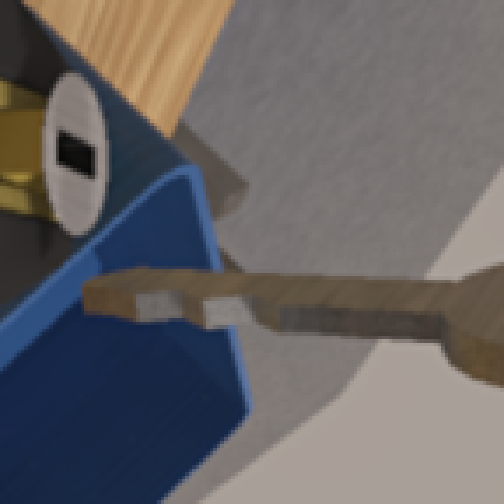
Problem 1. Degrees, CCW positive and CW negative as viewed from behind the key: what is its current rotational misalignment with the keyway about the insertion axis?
25°
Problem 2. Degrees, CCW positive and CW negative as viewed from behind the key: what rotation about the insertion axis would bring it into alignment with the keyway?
-25°
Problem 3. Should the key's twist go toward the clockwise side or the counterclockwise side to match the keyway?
clockwise
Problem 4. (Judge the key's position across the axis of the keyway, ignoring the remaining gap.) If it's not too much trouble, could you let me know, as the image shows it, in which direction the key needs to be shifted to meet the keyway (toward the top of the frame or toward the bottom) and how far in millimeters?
Toward the top of the frame, 12.4 mm
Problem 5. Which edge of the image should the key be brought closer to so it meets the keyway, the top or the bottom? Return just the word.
top
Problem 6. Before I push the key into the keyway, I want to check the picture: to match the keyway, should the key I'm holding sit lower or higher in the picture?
higher
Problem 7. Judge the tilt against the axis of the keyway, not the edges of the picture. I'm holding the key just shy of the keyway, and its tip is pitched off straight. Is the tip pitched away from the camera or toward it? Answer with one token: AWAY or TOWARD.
AWAY
